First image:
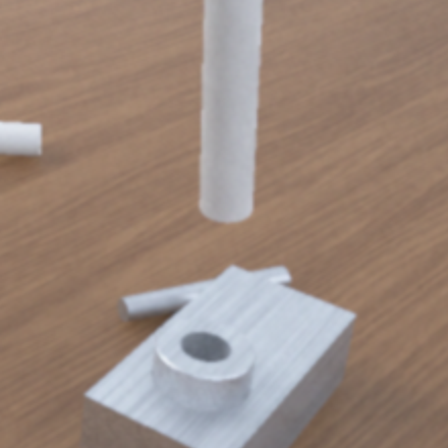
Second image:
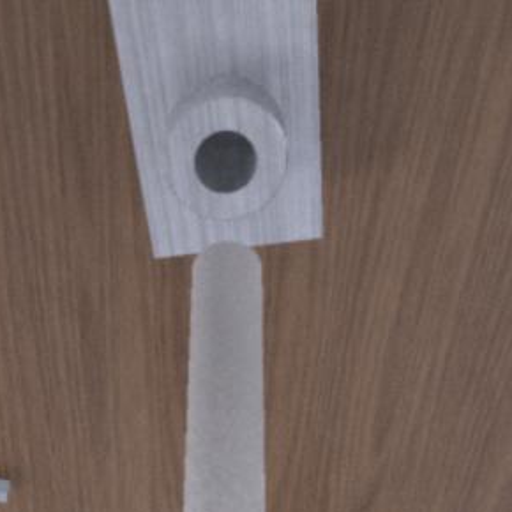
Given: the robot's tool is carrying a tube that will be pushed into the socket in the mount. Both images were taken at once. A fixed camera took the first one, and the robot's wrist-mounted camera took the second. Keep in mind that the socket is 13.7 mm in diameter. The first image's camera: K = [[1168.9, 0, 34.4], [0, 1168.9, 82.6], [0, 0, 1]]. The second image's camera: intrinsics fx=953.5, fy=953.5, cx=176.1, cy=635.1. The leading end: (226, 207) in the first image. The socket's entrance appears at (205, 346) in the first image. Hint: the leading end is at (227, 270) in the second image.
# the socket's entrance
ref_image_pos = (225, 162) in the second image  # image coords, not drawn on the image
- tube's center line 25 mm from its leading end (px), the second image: (225, 368)
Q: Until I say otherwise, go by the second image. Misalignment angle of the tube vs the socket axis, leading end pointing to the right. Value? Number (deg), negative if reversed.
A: 1
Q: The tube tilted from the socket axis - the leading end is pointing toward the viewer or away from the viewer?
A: toward
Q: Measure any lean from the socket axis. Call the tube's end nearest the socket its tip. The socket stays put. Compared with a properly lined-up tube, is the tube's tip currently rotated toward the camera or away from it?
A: The tip is rotated 9° toward the camera.
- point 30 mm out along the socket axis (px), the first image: (220, 248)
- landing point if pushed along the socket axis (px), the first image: (205, 346)
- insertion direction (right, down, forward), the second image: [0.02, -0.79, 0.61]
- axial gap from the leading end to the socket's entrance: 4.18 cm
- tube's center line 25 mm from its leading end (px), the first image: (229, 121)
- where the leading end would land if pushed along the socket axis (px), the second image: (225, 162)
